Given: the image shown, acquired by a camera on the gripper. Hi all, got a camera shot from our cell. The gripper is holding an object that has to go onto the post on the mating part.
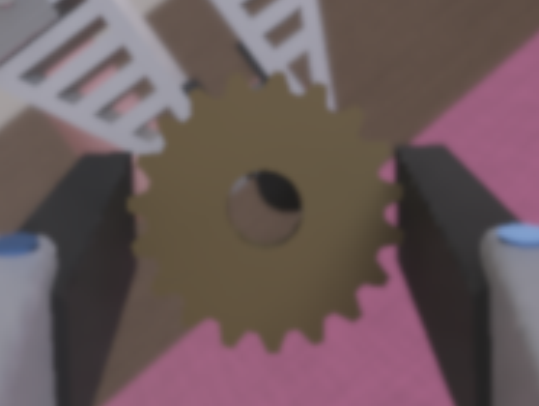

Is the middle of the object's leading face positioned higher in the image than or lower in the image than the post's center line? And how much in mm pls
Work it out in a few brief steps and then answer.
Leading end at (264, 204), post at (288, 180)
Gap along the axis ≈ 5.3 mm
Pushed straight on, it lands at (264, 197)
Its miss has a component of 16.9 px toward the bottom of the picture
Scale that way ≈ 7.33 px/mm
Offset = 16.9 / 7.33 = 2.3 mm
Final answer: Lower, 2.3 mm
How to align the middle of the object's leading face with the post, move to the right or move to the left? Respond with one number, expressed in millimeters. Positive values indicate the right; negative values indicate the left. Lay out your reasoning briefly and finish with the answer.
Leading end at (264, 204), post at (288, 180)
Gap along the axis ≈ 5.3 mm
Pushed straight on, it lands at (264, 197)
Its miss has a component of 23.7 px to the left
Scale that way ≈ 7.33 px/mm
Offset = 23.7 / 7.33 = 3.2 mm
Final answer: +3.2
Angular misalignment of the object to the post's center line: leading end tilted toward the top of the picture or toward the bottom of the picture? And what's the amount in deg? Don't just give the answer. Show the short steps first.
Leading end at (264, 204)
10 mm back along its center line: (264, 209)
If it were straight, that would be at (265, 221)
The difference has a component of 11.3 px toward the top of the picture
At about 8.22 px/mm, that's 11.3 / 8.22 = 1.4 mm
Its back end leans asin(1.4 / 10) = 8° that way, so its leading end points toward the bottom of the picture
Final answer: Down, 8°
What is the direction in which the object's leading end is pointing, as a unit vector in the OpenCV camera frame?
[0.07, 0.15, 0.99]
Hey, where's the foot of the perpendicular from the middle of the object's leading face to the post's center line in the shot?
(289, 187)
